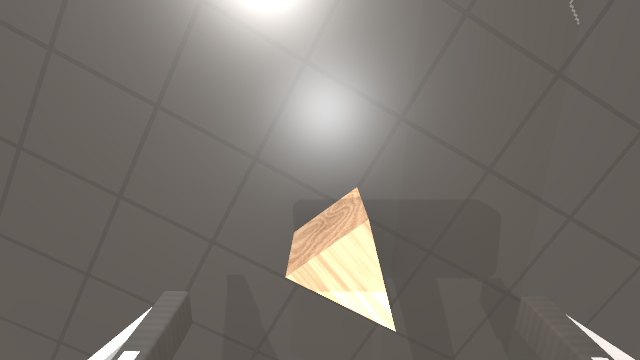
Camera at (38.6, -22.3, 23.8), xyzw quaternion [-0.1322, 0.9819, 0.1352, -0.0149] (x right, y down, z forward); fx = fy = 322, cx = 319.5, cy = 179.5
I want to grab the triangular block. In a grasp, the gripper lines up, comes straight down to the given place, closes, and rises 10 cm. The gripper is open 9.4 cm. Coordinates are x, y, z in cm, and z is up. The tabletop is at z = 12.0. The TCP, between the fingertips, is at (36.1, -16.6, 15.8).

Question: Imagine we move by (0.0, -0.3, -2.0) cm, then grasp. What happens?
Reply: It's held firmly, and lifts cleanly.

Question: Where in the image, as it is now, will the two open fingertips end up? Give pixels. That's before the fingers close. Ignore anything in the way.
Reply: (216, 263) and (486, 267)

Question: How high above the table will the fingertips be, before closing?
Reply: 1.8 cm

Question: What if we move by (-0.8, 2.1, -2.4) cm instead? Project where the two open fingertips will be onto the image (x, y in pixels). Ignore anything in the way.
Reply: (227, 316) and (475, 319)

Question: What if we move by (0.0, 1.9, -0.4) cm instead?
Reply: (186, 349) and (483, 353)

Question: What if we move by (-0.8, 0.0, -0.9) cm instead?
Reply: (228, 295) and (525, 299)

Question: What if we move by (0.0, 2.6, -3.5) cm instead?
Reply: (214, 304) and (441, 307)
